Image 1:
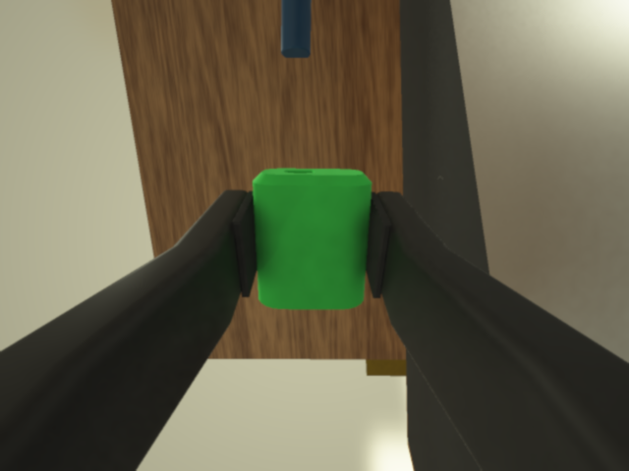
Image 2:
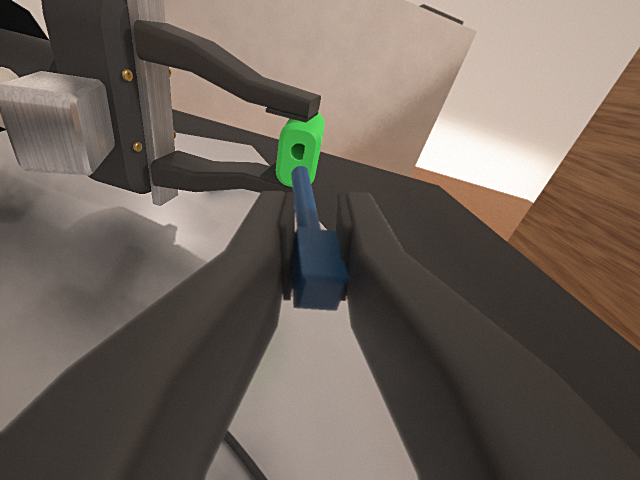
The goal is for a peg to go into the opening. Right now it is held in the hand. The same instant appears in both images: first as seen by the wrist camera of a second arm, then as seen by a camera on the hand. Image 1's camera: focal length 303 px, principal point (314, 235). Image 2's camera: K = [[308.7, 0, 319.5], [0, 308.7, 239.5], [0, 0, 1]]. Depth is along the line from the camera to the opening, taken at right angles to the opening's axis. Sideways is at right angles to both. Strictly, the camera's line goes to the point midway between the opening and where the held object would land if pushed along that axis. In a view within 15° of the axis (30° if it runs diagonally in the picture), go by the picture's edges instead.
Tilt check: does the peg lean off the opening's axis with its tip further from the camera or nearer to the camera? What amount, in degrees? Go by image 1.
nearer, 11°
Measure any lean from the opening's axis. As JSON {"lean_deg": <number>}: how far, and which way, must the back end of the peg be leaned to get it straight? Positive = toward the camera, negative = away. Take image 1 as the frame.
{"lean_deg": 11}
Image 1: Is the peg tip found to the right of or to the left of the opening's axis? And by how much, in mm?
left, 0.8 mm
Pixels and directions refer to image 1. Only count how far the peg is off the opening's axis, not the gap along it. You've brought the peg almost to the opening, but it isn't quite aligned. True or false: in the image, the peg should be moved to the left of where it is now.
False
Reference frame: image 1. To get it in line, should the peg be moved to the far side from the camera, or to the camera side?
To the camera side, 4.0 mm.
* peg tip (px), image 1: (295, 54)
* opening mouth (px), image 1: (299, 171)
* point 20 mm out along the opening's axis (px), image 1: (299, 88)
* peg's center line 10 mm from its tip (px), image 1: (296, 10)
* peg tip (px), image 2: (300, 174)
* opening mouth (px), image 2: (298, 151)
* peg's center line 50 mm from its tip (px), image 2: (314, 256)
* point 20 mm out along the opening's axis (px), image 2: (293, 167)
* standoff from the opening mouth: 28.1 mm
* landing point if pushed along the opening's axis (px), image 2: (307, 151)
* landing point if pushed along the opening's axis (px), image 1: (296, 169)
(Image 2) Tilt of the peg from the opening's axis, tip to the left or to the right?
left
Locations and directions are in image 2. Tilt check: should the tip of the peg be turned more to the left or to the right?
right
